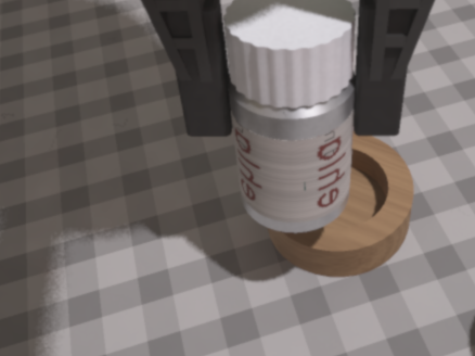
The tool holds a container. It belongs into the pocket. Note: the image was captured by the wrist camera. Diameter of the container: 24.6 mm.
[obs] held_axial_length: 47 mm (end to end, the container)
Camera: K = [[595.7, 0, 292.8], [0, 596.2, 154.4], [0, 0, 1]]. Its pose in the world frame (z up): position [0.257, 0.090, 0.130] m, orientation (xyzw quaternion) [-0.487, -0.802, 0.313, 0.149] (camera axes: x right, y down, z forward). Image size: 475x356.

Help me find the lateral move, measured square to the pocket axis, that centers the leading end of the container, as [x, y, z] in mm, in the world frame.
[-16.2, 2.5, 0.0]

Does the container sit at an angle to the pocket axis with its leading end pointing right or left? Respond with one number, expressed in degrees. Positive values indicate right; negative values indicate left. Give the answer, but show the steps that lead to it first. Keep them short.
Leading end at (295, 196)
30 mm back along its center line: (292, 92)
If it were straight, that would be at (285, 104)
The difference has a component of 6.8 px right
At about 5.13 px/mm, that's 6.8 / 5.13 = 1.3 mm
Its top leans asin(1.3 / 30) = 2° that way, so its leading end points left
=> -2

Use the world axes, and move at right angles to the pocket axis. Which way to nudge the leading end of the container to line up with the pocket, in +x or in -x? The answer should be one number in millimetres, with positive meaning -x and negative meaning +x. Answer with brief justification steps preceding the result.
Move right ≈ 10.3 mm, along [-0.50, 0.87, 0.00]
Move away from the camera ≈ 12.8 mm, along [-0.87, -0.50, 0.00]
x: 10.3 × -0.5 + 12.8 × -0.87 = -16.3 mm
=> 16.3

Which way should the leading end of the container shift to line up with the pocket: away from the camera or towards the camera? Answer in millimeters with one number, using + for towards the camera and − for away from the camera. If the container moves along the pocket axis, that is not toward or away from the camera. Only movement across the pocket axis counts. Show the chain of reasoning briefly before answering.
Leading end at (295, 196), pocket at (336, 185)
Gap along the axis ≈ 13.3 mm
Pushed straight in, it lands at (298, 228)
Its miss has a component of 41.2 px towards the camera
Scale that way ≈ 3.21 px/mm
Offset = 41.2 / 3.21 = 12.8 mm
=> -12.8

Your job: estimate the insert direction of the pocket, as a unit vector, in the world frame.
[0.00, 0.00, -1.00]

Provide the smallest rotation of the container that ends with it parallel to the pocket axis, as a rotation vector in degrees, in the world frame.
[-1, 7, 0]

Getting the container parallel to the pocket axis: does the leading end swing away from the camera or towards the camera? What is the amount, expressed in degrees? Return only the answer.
Away, 7°

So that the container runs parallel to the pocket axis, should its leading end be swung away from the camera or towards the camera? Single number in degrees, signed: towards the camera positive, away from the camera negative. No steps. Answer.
-7
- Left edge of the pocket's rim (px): (285, 188)
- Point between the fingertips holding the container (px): (292, 126)
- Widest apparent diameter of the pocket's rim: 103 px
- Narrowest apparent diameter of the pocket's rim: 81 px
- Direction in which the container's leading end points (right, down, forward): [0.02, 0.73, 0.68]
